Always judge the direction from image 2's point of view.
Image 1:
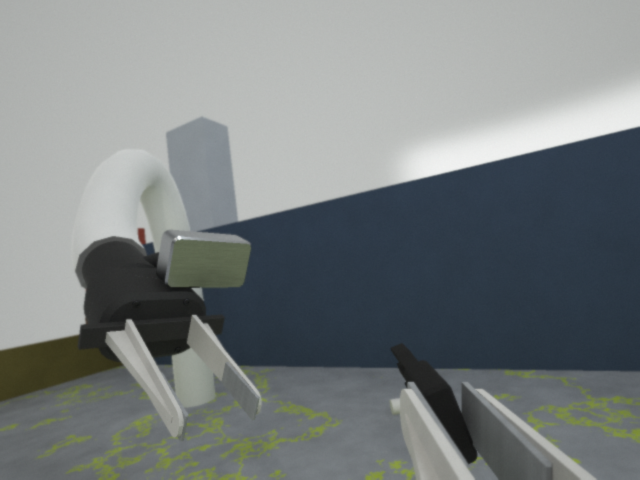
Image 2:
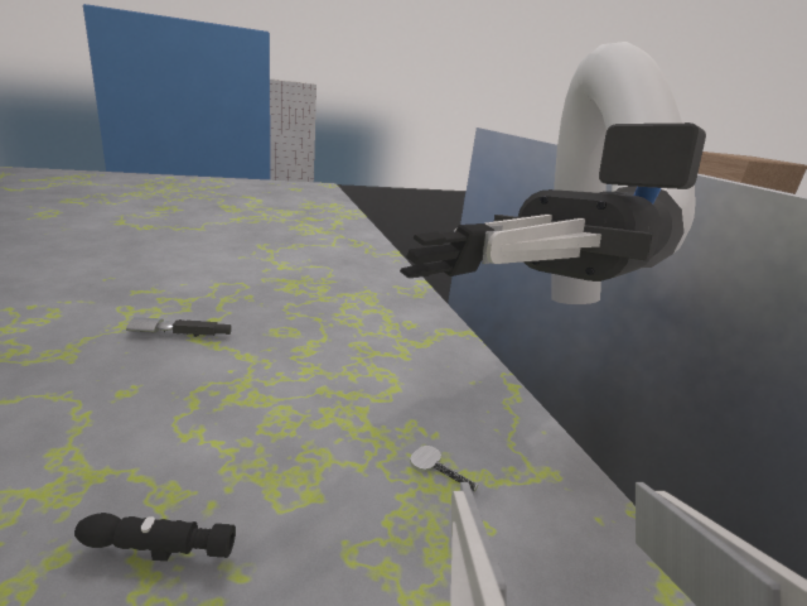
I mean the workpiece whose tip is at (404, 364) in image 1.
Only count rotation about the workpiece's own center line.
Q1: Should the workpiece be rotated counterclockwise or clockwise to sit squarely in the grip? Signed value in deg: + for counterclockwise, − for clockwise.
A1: 22
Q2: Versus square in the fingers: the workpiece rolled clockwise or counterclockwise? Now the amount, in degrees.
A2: clockwise, 22°
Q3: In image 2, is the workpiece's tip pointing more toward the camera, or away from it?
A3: toward
